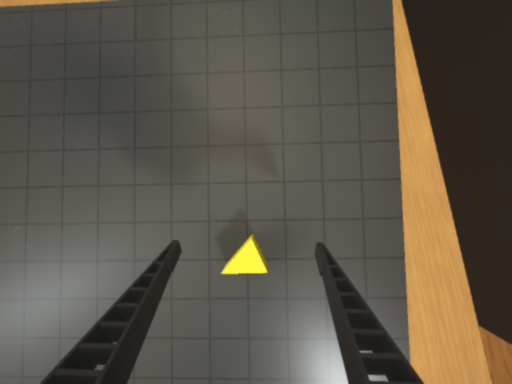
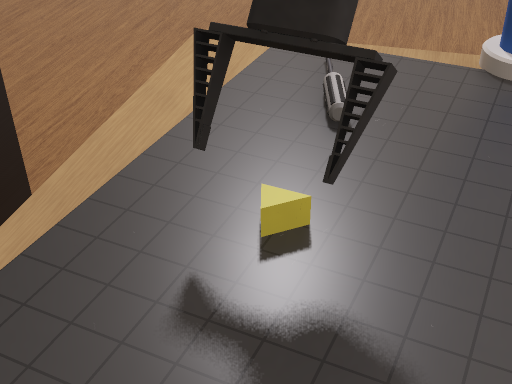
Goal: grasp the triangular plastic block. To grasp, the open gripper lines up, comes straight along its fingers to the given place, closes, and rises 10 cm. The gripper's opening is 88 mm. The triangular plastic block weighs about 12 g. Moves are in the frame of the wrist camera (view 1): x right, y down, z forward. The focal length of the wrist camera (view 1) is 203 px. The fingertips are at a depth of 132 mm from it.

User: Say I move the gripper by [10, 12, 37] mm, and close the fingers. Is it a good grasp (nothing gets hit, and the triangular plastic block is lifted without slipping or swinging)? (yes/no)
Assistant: no
